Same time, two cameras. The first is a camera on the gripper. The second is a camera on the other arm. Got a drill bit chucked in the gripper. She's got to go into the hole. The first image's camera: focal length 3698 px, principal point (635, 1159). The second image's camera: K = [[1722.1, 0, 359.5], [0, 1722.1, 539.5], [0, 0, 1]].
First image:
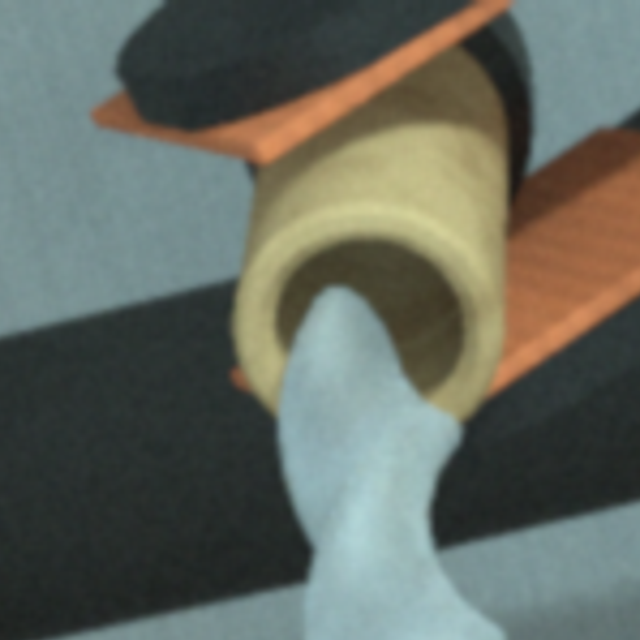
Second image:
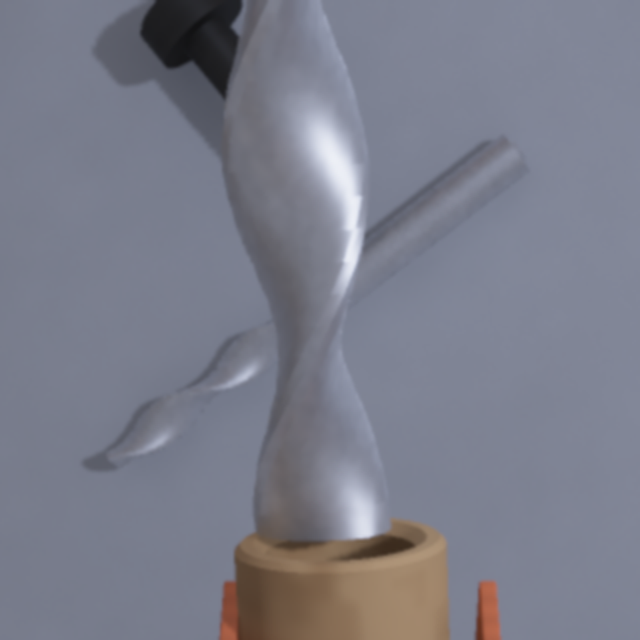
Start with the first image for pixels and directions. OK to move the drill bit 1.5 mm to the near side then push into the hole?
No. Tilt the drill bit's tail end 6° left and 2° to the far side, pivoting on its leading end. Then make that move, and slide it straight in.
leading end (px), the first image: (358, 364)
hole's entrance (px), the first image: (369, 334)
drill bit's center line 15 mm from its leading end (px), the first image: (380, 494)
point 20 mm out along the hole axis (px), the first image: (353, 521)
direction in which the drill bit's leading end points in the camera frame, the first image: [-0.13, -0.57, 0.81]
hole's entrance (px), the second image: (340, 539)
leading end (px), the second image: (323, 530)
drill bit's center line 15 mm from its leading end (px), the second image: (305, 295)
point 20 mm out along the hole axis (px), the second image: (324, 214)
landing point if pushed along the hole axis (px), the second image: (323, 535)
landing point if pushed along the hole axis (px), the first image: (358, 361)
